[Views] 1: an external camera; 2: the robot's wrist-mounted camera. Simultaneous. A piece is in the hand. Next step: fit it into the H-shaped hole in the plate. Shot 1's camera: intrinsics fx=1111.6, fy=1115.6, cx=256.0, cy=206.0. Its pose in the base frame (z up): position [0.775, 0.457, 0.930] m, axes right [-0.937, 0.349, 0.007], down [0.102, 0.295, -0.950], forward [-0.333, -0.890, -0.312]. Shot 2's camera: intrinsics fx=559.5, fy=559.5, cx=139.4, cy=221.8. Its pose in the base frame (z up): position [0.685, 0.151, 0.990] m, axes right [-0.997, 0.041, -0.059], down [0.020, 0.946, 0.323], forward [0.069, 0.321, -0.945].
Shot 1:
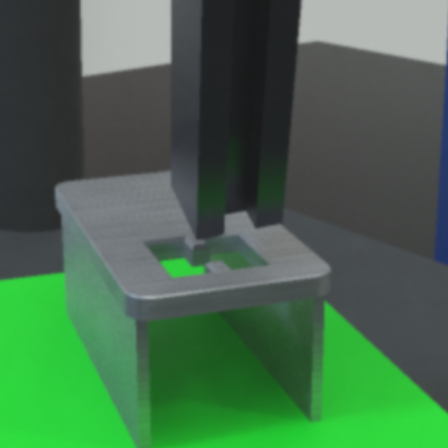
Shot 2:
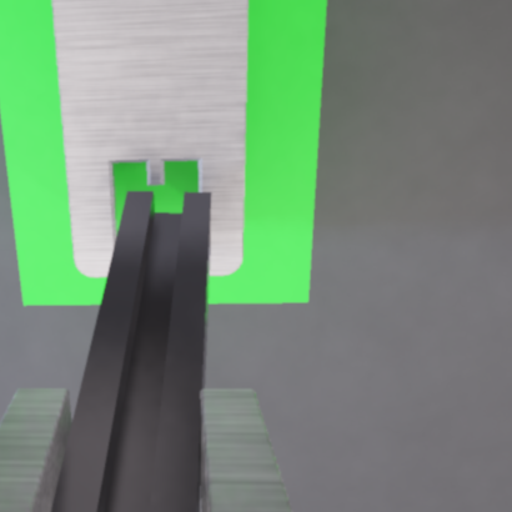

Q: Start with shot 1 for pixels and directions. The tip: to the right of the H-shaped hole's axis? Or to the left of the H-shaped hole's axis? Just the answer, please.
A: right
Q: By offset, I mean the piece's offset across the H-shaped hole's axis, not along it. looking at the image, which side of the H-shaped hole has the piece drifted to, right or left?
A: right
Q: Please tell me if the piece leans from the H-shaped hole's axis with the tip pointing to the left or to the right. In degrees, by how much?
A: left, 2 deg
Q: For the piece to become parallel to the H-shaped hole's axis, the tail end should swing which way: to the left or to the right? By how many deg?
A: left, 2 deg
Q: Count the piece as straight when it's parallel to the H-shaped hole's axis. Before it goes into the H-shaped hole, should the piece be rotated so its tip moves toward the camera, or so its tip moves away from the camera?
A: It should be rotated so its tip moves toward the camera.
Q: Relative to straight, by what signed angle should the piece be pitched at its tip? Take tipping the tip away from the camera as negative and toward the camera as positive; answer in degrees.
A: +22°
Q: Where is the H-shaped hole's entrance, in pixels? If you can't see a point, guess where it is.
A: (207, 252)
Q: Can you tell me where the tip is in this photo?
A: (225, 207)
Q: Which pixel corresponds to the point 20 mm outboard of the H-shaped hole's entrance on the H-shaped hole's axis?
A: (207, 178)
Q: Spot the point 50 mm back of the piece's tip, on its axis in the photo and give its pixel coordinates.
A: (232, 38)
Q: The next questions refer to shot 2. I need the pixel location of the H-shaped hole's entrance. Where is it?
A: (156, 204)
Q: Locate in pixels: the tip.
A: (170, 221)
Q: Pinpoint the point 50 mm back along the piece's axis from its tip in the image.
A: (151, 370)
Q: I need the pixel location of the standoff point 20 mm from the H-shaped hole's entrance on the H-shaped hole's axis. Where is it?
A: (154, 226)
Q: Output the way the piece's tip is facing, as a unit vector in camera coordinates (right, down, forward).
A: [0.13, -0.64, 0.76]
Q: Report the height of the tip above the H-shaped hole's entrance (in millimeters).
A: 12 mm
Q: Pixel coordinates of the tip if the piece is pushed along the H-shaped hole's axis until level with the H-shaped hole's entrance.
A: (171, 208)
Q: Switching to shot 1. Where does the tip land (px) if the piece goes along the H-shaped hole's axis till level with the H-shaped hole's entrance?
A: (225, 252)
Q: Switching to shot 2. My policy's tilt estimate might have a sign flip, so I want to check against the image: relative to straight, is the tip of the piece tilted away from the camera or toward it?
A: The tip is tilted toward the camera.
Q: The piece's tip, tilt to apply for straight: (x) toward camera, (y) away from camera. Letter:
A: y
